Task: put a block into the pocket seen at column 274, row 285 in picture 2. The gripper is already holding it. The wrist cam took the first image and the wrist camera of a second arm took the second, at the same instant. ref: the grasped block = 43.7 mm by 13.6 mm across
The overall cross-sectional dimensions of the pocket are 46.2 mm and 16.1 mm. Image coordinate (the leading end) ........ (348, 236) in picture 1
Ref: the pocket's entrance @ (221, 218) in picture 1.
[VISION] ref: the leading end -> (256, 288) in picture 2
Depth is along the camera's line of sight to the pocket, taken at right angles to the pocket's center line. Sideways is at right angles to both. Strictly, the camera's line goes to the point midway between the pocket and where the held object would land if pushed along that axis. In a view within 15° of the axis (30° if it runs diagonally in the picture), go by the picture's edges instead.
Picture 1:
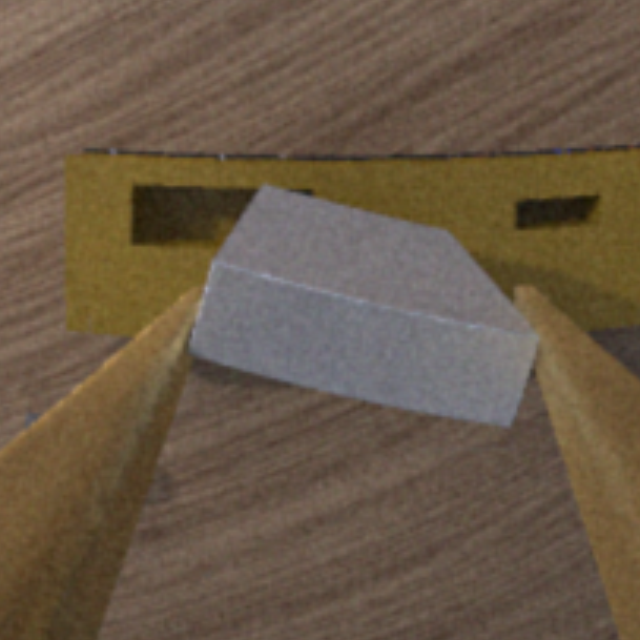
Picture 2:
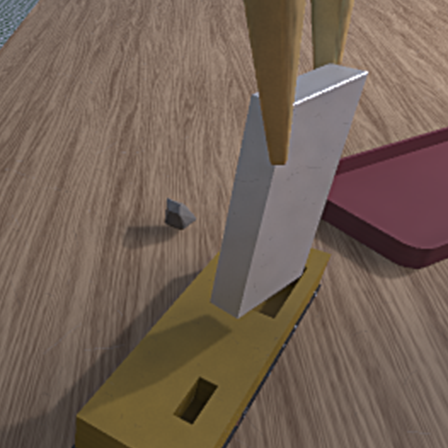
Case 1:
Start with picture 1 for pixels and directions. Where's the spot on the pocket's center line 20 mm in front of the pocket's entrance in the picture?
(210, 229)
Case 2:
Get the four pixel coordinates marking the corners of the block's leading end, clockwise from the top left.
(263, 183), (448, 230), (432, 285), (247, 239)
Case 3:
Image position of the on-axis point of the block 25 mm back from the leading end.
(351, 259)
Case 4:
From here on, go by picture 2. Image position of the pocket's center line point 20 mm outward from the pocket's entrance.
(286, 251)
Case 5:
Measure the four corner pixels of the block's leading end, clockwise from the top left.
(209, 302), (274, 261), (301, 275), (237, 319)
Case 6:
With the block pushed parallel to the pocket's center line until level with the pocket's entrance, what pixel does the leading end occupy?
(247, 320)
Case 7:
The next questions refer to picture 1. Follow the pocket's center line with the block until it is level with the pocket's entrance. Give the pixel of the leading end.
(346, 225)
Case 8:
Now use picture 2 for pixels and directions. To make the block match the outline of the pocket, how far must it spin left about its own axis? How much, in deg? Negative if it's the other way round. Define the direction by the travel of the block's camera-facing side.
-15
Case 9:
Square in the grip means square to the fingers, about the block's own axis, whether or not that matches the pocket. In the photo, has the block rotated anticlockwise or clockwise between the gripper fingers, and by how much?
It has rotated 15° clockwise between the fingers.
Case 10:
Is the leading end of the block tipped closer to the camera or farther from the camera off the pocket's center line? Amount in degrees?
0°
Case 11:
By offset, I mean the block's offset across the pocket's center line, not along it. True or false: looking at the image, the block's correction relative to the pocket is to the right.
True
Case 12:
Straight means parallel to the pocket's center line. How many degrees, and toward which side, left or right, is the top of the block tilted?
2 degrees, left
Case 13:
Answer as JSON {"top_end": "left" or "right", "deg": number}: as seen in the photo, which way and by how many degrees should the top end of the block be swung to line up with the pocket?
{"top_end": "right", "deg": 2}
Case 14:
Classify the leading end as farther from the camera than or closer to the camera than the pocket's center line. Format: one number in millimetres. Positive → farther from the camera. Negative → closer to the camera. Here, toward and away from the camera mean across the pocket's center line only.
-30.4
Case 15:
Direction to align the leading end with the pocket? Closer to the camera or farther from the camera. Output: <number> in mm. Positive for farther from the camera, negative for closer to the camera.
30.4
